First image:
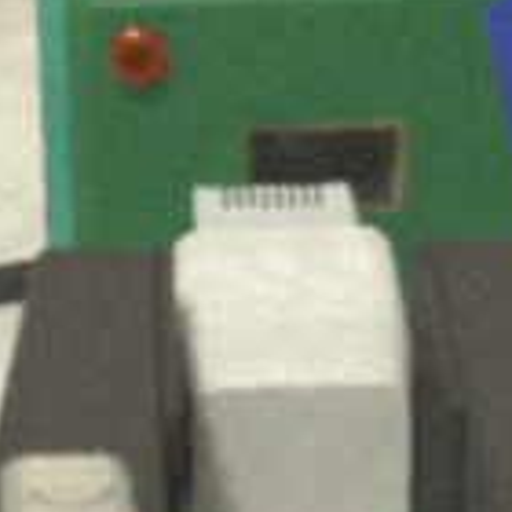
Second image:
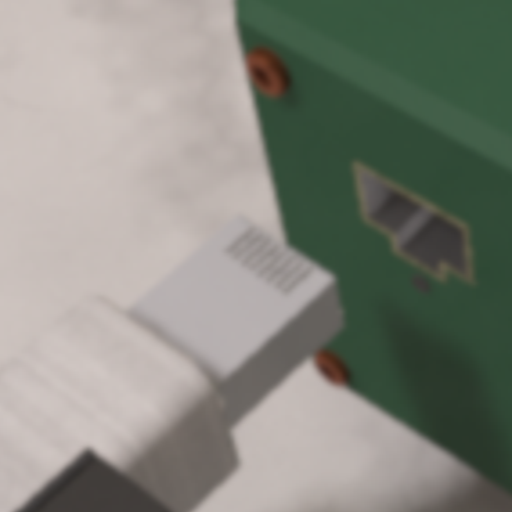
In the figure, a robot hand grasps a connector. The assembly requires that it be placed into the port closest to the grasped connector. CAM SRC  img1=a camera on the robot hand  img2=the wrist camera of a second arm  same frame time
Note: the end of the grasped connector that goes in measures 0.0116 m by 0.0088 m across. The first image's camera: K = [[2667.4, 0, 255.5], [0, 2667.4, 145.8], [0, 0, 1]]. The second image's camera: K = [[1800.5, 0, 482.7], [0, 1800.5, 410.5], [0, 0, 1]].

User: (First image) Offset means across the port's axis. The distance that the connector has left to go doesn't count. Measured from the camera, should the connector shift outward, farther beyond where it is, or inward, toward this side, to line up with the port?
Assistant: Outward
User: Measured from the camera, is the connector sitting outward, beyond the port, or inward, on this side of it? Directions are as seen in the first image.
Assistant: Inward
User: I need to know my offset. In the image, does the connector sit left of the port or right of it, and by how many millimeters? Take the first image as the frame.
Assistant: Left of it, 5.0 mm
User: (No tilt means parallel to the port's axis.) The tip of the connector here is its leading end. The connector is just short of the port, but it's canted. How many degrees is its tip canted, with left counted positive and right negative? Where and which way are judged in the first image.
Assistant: -2°
